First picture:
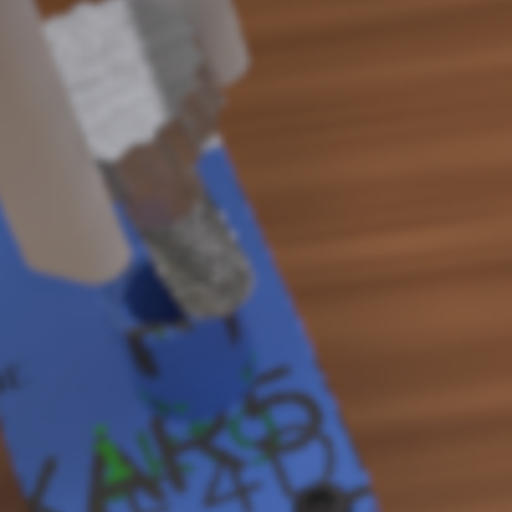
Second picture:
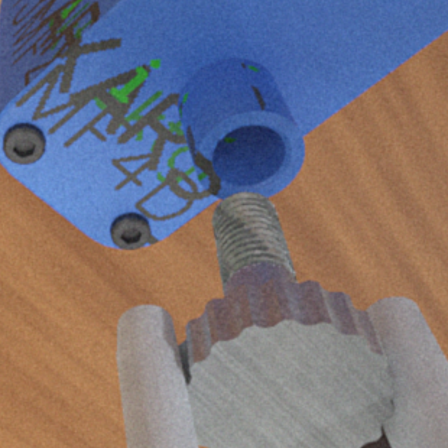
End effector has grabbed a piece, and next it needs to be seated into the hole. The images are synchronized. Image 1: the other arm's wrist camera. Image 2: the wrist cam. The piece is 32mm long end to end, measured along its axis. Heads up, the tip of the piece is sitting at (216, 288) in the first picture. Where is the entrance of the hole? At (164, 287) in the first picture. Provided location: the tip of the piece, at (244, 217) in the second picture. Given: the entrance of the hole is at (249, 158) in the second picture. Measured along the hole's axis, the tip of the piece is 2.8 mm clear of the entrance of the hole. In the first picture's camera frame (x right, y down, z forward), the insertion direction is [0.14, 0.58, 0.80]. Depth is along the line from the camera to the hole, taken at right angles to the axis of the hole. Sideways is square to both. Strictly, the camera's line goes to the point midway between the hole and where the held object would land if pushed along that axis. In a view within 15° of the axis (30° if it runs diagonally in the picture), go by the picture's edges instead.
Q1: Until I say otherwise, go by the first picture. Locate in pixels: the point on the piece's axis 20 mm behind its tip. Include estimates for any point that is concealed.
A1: (143, 161)

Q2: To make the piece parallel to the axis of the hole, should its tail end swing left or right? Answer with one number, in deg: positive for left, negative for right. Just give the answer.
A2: -7

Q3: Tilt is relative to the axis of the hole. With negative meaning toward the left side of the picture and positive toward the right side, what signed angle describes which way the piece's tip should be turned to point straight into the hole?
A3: -7°

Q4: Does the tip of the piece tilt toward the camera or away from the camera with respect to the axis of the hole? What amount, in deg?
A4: 1 deg away

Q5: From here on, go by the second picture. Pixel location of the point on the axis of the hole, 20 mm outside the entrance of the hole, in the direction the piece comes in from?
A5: (291, 266)

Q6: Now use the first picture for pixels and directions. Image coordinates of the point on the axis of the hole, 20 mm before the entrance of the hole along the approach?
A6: (113, 150)

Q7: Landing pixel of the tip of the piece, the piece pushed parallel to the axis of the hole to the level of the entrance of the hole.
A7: (222, 305)

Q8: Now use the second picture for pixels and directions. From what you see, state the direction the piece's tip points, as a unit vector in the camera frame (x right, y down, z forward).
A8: [0.10, -0.52, 0.85]

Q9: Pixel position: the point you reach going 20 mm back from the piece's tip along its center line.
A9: (268, 322)

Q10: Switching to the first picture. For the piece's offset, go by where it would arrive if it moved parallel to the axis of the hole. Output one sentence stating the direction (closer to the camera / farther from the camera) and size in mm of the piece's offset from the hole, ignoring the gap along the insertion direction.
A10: The piece is 4.9 mm closer to the camera.

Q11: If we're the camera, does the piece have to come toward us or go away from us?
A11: away from us

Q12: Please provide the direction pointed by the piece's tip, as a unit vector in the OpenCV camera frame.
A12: [0.25, 0.52, 0.82]

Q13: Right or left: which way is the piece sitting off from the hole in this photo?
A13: right

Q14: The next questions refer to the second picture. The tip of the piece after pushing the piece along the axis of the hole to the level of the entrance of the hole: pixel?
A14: (239, 204)

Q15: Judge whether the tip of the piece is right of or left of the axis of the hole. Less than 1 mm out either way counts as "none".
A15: left

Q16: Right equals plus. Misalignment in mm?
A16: -3.0 mm

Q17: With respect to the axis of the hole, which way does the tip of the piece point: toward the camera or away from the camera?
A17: away
